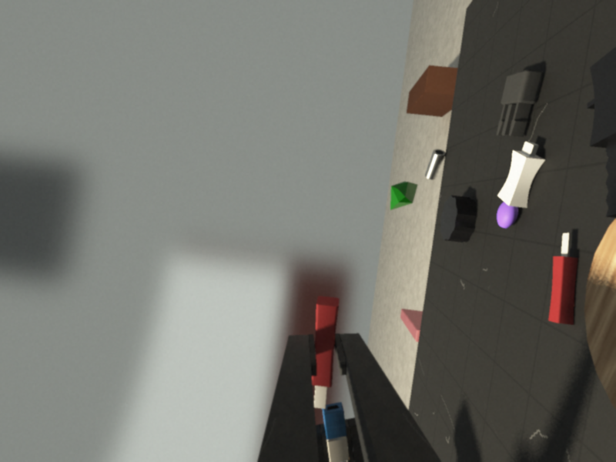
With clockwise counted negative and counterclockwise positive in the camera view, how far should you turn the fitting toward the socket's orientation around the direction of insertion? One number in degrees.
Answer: +13°

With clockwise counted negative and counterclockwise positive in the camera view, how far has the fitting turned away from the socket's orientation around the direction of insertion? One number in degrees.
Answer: -13°

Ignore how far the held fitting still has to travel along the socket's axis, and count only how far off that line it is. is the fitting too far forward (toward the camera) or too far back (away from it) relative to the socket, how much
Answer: too far forward, 2.8 mm

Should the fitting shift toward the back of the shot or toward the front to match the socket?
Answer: Toward the back

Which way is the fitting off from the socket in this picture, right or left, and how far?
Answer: Left, 4.4 mm

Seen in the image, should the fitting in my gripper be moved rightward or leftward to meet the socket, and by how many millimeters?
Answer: Rightward, 4.4 mm

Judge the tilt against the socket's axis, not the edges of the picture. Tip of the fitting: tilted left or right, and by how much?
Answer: Left by 10°

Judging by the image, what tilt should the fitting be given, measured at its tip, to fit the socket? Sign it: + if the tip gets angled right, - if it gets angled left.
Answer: 10°

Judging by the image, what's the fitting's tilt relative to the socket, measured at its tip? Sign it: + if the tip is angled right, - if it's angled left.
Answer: -10°

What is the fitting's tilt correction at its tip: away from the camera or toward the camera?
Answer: The tip needs 5° away from the camera.
